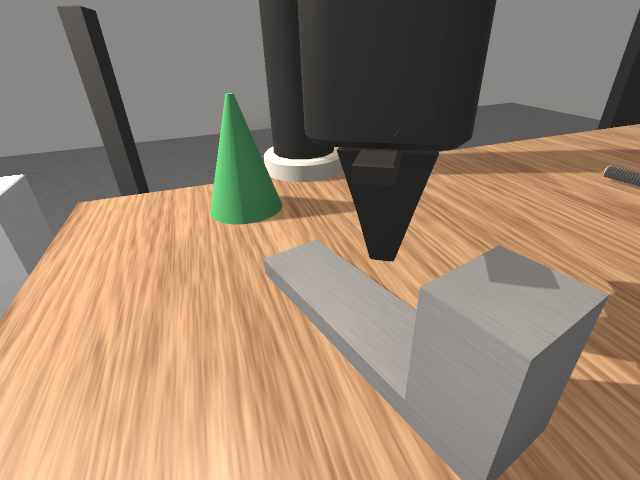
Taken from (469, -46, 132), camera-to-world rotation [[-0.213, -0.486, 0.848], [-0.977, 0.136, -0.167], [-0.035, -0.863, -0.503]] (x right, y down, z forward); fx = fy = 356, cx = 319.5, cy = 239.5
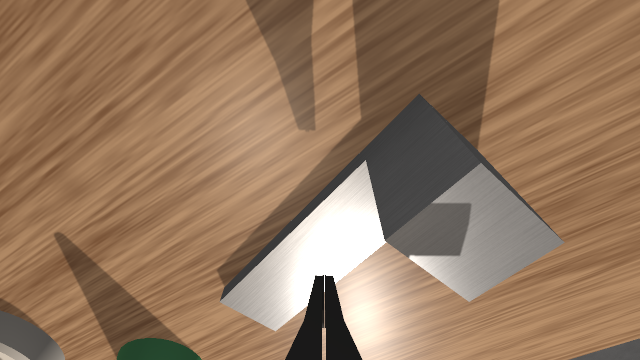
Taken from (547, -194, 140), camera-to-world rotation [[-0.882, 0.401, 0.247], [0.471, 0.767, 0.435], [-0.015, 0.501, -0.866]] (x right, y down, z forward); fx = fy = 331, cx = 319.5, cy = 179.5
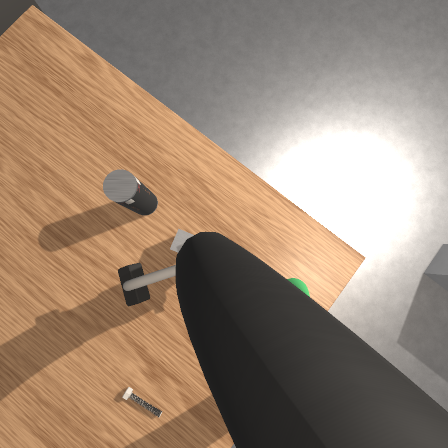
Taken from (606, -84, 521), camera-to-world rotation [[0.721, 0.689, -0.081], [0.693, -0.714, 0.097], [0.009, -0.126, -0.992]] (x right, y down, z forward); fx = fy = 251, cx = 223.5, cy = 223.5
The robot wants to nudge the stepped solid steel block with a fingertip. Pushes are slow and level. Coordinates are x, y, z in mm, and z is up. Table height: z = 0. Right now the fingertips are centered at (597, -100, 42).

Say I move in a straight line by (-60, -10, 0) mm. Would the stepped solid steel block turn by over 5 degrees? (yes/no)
no

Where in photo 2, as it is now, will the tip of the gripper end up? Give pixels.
(459, 211)

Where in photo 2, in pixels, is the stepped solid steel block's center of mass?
(381, 216)

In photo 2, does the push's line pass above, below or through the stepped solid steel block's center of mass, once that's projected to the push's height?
Through it
